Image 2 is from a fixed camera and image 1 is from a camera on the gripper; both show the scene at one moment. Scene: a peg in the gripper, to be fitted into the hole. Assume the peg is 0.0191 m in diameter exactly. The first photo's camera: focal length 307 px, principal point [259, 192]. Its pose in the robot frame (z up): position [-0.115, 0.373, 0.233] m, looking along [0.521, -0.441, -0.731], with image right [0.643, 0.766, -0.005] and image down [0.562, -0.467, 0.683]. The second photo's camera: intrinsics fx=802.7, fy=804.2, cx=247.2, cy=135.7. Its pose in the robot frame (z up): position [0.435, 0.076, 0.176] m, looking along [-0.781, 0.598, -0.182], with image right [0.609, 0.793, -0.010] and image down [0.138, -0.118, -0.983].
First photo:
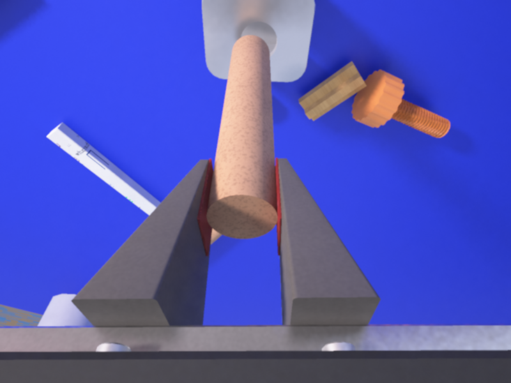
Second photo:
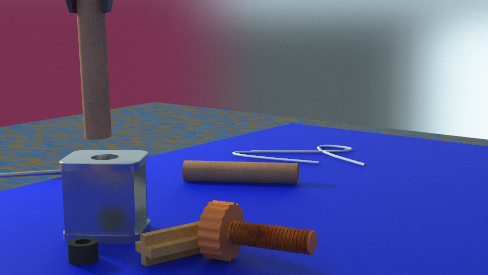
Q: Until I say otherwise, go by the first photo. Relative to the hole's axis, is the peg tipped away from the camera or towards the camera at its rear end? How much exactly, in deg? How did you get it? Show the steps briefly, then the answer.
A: If it were straight, the peg would be seen about 19° from end-on
It's seen about 23° from end-on
Its rear end leans 23 - 19 = 4° away from the camera, so its tip points towards the camera
Answer: Away, 4°
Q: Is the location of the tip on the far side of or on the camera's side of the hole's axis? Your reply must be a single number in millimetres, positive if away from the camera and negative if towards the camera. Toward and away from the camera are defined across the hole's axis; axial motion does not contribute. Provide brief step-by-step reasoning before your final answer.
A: The first photo: tip at [250, 54], hole at [258, 42]
The second photo: tip at [98, 136], hole at [104, 157]
Let g be the gap along the axis, d the offset away from the first photo's camera, and s the offset to the right in the first photo
s ≈ -3.9 mm
In the first photo it looks 5.9 mm out along the axis: 0.29 g + 0.96 d + 0.03 s = 5.9
In the second photo it looks 14.8 mm out along the axis: 0.98 g - 0.19 d - 0.06 s = 14.8
Solving: g = 15.2 mm, d = 1.7 mm
Answer: 1.7
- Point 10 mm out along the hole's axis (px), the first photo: [258, 48]
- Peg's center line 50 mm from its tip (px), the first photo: [248, 108]
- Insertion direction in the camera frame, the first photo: [0.00, -0.68, 0.73]
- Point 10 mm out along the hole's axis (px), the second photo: [104, 143]
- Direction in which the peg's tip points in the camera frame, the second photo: [0.01, 0.97, 0.24]
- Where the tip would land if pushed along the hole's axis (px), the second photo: [99, 157]
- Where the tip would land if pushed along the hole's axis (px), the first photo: [251, 44]
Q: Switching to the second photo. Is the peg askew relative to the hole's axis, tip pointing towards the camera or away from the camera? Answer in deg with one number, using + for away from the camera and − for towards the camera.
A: 4
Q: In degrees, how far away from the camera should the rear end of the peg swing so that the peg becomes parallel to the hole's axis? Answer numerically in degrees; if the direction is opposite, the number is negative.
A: 4
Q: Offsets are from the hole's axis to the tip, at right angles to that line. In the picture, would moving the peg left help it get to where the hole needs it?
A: No
